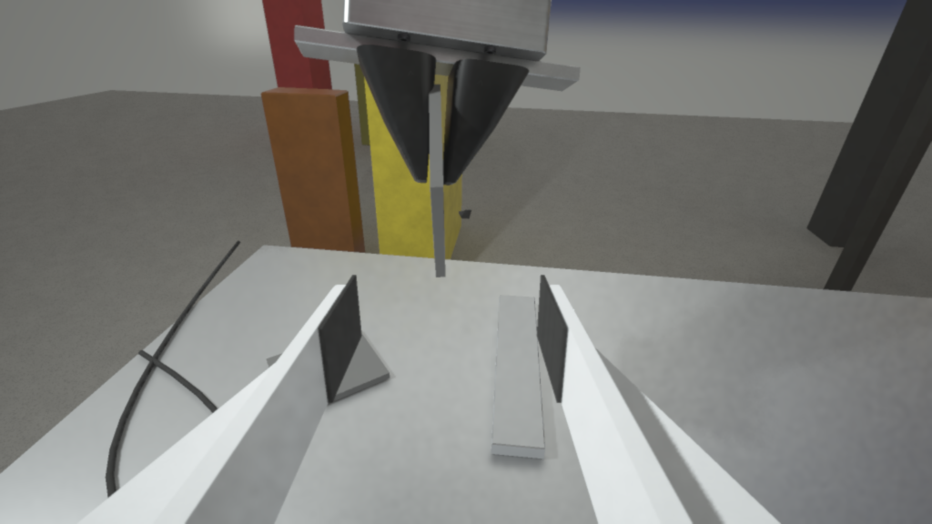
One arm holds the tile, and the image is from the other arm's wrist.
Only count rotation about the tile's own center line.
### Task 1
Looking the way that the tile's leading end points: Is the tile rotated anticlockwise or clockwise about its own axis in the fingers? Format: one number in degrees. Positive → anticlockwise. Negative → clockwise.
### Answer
-9

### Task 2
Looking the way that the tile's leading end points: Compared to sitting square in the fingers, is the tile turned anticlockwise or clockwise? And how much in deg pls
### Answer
9° clockwise

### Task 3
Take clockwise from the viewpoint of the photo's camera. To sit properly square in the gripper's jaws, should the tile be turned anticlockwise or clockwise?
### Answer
Clockwise

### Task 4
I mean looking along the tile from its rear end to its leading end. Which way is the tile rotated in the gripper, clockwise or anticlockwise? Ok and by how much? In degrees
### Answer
9° clockwise
